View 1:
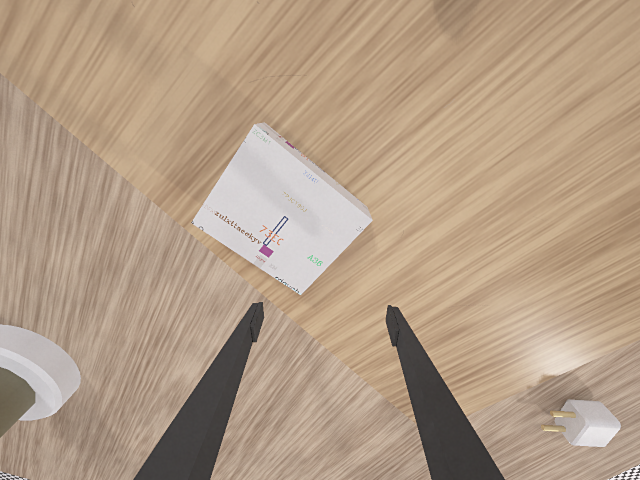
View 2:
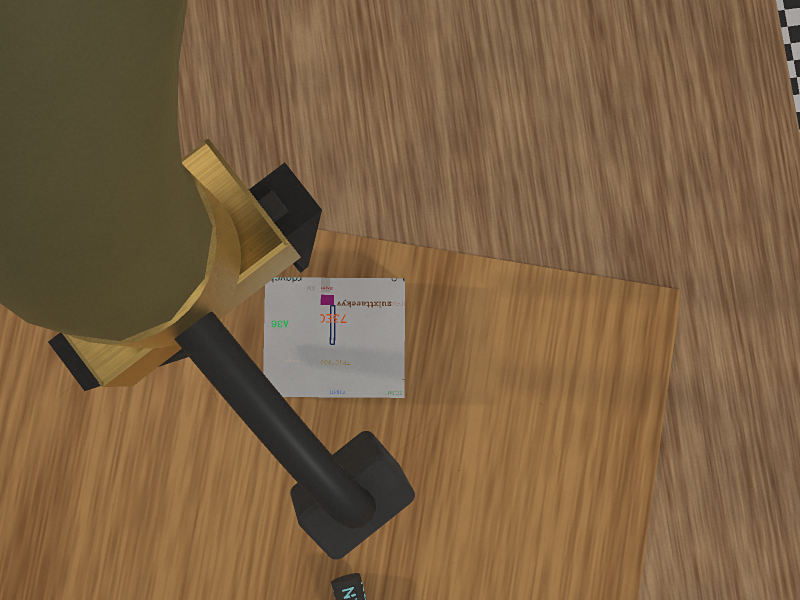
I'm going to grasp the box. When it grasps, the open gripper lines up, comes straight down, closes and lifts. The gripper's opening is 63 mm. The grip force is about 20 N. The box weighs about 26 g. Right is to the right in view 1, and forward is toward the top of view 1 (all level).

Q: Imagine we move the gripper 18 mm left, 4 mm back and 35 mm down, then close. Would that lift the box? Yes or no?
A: No

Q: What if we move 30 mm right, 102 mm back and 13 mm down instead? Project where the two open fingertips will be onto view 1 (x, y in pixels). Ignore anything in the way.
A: [321, 410] and [409, 414]

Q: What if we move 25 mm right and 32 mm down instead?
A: [314, 276] and [416, 278]

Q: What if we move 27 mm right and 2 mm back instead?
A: [315, 314] and [438, 317]

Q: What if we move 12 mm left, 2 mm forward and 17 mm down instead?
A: [248, 286] and [359, 289]

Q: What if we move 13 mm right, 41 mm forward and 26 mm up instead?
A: [272, 268] and [447, 272]

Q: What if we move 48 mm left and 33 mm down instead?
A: [198, 273] and [298, 276]

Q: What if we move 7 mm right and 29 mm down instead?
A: [284, 278] and [388, 280]
